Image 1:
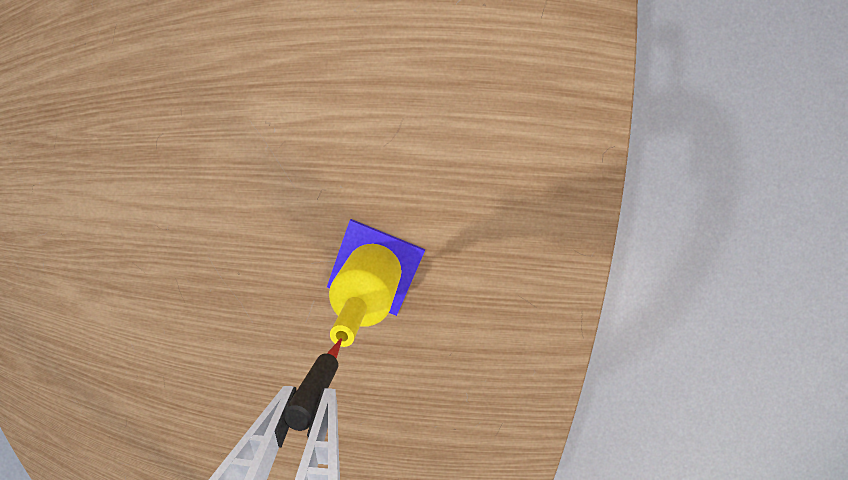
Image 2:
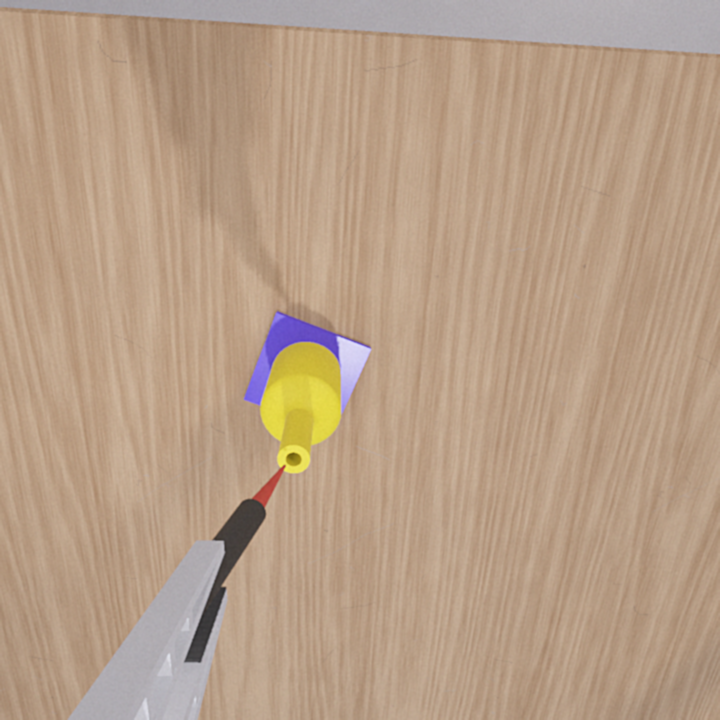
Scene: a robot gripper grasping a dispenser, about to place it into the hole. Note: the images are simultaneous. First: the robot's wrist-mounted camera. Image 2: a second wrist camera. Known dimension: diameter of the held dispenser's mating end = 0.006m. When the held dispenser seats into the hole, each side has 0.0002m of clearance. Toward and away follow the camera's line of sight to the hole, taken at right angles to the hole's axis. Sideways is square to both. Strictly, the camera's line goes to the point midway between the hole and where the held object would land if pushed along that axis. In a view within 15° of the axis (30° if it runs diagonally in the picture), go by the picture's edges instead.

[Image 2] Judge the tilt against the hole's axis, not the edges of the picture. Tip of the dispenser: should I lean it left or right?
Left.
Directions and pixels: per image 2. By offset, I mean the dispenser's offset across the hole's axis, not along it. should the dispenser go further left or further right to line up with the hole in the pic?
further right
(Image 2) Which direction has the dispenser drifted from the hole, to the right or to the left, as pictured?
It has drifted to the left.
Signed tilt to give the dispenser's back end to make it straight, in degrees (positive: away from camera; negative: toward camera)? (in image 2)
+2.5°
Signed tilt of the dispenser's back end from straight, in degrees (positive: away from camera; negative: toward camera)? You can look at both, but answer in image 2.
-2.5°
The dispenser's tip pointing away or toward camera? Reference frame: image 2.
away
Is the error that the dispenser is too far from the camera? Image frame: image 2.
No
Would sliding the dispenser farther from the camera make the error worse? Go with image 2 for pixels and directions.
No
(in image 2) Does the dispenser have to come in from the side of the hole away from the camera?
No
